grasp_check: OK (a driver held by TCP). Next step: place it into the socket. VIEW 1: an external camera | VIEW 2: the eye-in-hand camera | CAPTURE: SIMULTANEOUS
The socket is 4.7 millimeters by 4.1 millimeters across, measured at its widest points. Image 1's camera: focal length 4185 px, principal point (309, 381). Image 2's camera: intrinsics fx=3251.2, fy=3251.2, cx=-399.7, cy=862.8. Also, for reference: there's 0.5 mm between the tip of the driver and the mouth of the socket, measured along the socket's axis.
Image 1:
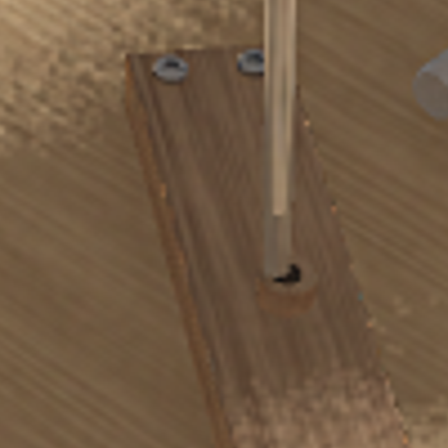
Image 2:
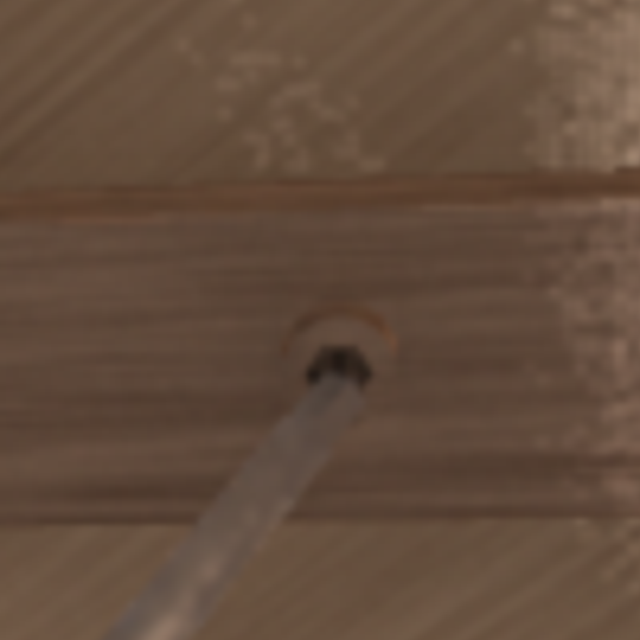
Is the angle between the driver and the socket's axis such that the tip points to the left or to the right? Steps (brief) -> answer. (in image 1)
Tip at (275, 271)
30 mm back along its center line: (279, 73)
If it were straight, that would be at (290, 101)
The difference has a component of 13.1 px to the left
At about 7.67 px/mm, that's 13.1 / 7.67 = 1.7 mm
Its back end leans asin(1.7 / 30) = 3° that way, so its tip points to the right
So: right

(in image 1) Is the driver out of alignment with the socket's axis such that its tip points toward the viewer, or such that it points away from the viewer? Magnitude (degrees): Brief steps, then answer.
If it were straight, the driver would be seen about 47° from end-on
It's seen about 60° from end-on
Its back end leans 60 - 47 = 13° away from the viewer, so its tip points toward the viewer
So: toward, 13°
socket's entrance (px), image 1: (287, 274)
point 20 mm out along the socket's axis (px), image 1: (297, 162)
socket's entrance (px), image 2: (338, 373)
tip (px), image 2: (336, 398)
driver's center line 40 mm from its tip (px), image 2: (183, 592)
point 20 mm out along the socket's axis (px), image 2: (337, 461)
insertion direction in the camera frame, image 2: [0.20, -0.42, 0.88]
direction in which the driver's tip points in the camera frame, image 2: [0.42, -0.41, 0.81]
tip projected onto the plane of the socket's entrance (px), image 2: (336, 396)
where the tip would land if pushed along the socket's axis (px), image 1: (275, 274)

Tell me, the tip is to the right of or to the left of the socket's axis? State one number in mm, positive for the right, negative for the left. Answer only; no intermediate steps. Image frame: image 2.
-0.1

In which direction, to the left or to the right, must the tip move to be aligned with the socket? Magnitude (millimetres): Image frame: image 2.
right, 0.1 mm
